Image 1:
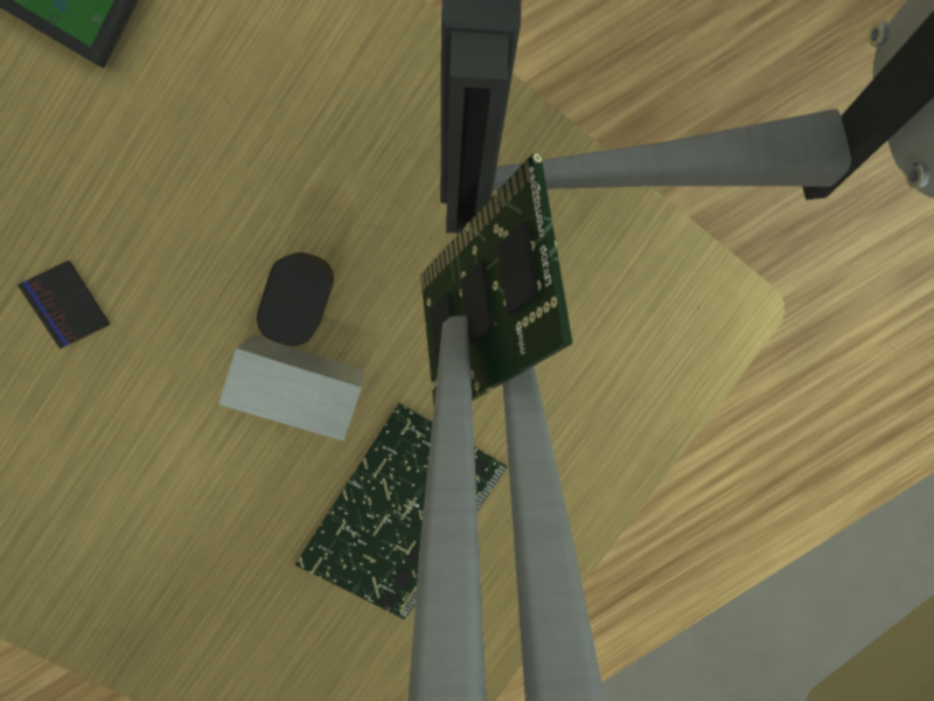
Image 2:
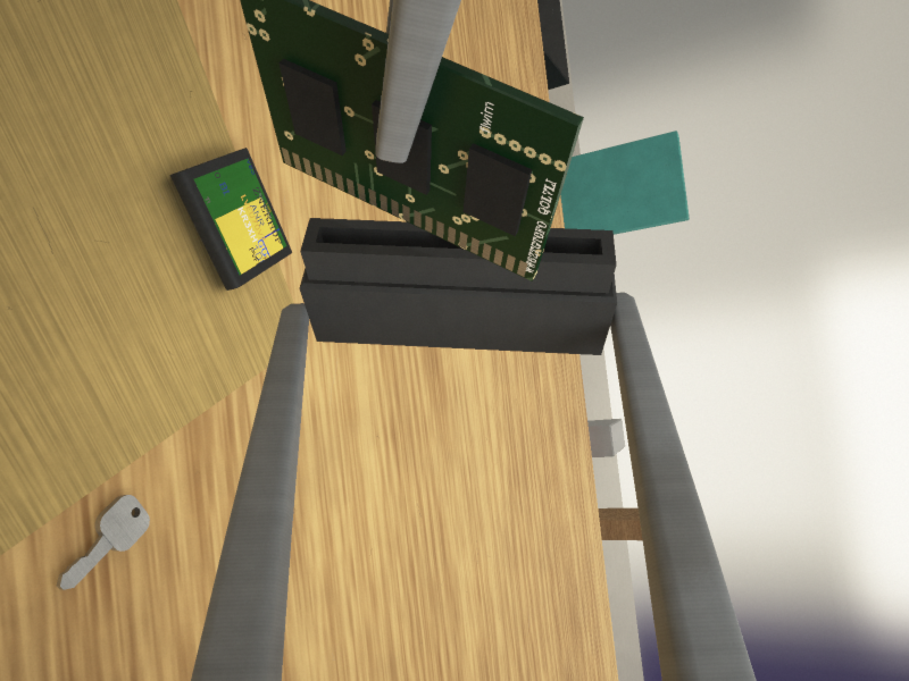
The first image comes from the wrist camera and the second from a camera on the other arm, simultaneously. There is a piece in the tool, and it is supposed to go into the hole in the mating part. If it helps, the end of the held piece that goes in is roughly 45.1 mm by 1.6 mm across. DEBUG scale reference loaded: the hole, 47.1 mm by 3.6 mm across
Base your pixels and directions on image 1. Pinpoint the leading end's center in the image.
[471, 223]

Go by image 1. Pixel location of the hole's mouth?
[469, 173]

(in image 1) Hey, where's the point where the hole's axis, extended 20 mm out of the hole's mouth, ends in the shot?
[465, 282]

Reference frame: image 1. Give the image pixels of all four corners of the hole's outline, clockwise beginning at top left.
[464, 86], [491, 88], [473, 230], [455, 229]

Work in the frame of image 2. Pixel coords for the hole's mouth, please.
[458, 240]

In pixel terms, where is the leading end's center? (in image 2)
[406, 217]

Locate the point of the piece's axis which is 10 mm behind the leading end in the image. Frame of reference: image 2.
[404, 173]

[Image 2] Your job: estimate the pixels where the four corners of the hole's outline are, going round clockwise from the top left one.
[319, 226], [601, 238], [602, 254], [315, 242]

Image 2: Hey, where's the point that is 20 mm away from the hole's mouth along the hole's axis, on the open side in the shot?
[457, 138]

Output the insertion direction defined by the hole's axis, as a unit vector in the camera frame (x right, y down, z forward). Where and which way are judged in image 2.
[0.00, 0.57, 0.82]

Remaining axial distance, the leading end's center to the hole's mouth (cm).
0.55 cm

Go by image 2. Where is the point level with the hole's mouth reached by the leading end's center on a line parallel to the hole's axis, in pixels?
[408, 242]

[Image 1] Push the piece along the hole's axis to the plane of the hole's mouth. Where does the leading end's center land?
[472, 195]

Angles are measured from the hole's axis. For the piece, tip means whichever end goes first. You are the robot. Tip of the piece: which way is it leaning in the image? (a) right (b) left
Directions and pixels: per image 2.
b

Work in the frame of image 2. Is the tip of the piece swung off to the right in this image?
No.

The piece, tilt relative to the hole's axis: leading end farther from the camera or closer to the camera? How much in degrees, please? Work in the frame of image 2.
farther, 9°

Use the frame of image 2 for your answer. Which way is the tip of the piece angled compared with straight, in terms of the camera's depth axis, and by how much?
Away from the camera, 9°

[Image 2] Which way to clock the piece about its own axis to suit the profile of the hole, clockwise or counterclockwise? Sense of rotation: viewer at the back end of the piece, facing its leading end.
counterclockwise

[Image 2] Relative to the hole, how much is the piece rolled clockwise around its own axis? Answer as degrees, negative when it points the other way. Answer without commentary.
24

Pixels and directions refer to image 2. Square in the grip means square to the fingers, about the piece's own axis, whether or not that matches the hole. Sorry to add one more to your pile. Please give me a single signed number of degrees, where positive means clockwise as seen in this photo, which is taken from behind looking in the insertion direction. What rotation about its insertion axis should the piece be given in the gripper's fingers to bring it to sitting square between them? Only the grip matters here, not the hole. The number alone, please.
-29

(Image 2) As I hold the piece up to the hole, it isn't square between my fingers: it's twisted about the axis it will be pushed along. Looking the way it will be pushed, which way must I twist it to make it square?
Counterclockwise
